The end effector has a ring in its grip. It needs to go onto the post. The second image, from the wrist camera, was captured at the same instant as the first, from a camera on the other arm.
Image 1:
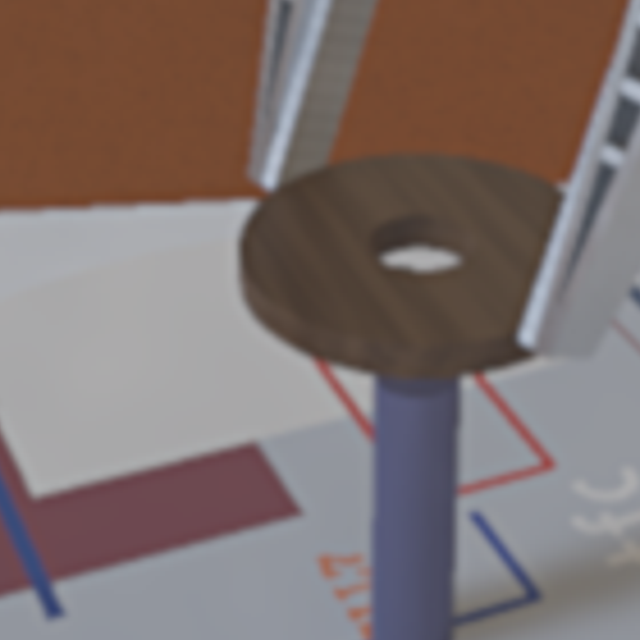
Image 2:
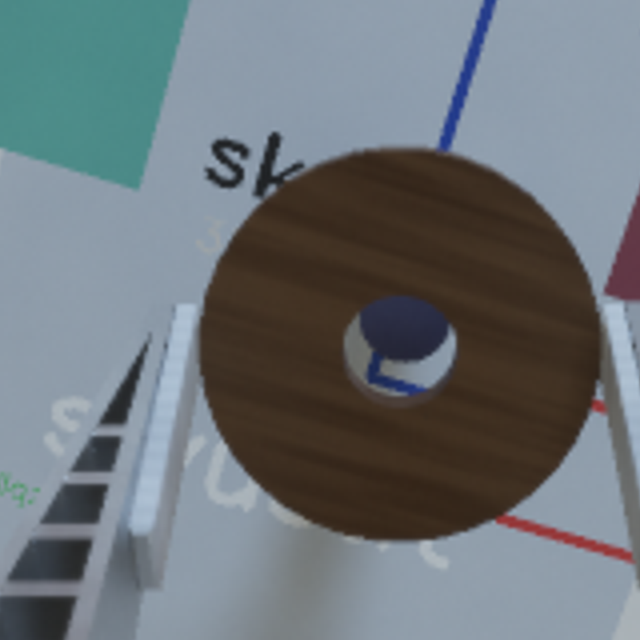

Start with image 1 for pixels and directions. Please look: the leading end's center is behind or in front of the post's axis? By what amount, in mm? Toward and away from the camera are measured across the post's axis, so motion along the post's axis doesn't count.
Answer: in front, 1 mm

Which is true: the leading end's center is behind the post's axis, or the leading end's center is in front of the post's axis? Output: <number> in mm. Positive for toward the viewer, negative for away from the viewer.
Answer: 1
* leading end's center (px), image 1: [420, 276]
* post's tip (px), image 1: [417, 371]
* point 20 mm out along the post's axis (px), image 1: [419, 233]
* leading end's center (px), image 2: [400, 342]
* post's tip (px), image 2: [405, 318]
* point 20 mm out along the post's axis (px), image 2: [406, 357]
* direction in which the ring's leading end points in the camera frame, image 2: [0.00, -0.24, 0.97]
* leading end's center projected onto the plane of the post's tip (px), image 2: [400, 315]
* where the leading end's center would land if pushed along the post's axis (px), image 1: [418, 374]
